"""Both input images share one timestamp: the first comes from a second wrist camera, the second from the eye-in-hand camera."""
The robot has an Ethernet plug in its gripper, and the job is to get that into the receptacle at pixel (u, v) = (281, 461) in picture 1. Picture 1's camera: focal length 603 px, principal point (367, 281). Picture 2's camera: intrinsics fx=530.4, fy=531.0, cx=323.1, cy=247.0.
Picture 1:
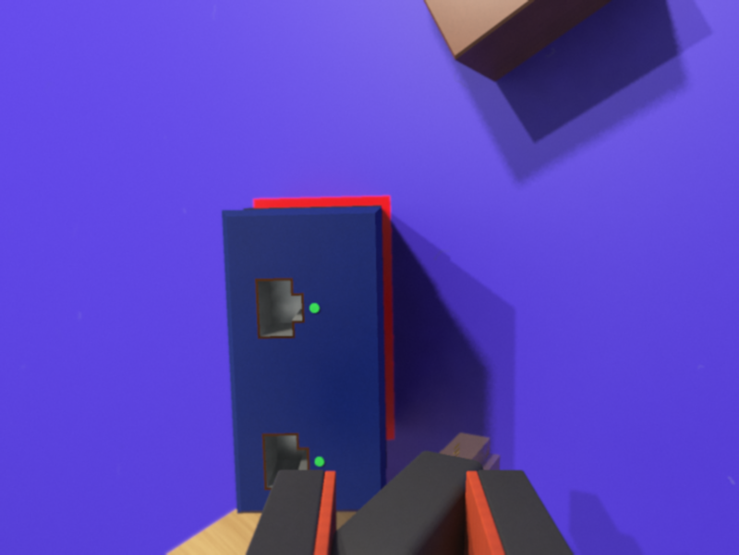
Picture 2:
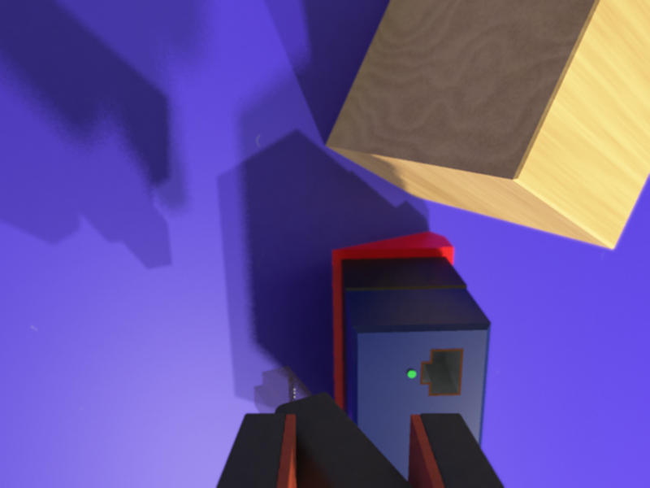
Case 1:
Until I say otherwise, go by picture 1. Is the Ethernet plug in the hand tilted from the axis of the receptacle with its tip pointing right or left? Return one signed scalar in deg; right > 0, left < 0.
27
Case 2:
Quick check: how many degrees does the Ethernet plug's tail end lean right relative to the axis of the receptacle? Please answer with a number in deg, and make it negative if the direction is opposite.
-27
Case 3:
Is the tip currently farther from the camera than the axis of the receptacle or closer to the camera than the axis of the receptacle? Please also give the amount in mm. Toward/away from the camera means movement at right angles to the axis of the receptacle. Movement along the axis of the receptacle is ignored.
1.8 mm closer
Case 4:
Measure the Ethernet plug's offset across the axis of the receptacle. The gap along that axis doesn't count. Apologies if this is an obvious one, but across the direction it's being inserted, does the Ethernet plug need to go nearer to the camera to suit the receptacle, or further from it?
further
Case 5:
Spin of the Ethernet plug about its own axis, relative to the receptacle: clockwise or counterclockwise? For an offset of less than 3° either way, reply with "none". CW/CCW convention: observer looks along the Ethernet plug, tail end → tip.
none
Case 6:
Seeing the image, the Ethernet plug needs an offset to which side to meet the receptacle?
The left
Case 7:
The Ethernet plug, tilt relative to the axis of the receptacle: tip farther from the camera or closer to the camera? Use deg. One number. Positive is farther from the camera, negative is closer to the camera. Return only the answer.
1
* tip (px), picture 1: (474, 461)
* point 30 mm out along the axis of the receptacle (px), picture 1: (254, 534)
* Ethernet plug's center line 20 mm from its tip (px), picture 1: (442, 500)
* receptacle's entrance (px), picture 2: (445, 372)
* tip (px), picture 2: (275, 389)
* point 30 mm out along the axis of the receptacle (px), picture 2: (481, 453)
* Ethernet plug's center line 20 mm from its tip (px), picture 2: (311, 437)
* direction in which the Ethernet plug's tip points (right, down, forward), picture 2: [-0.46, -0.28, 0.85]
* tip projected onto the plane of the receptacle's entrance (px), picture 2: (276, 380)
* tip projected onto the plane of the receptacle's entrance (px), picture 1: (471, 453)
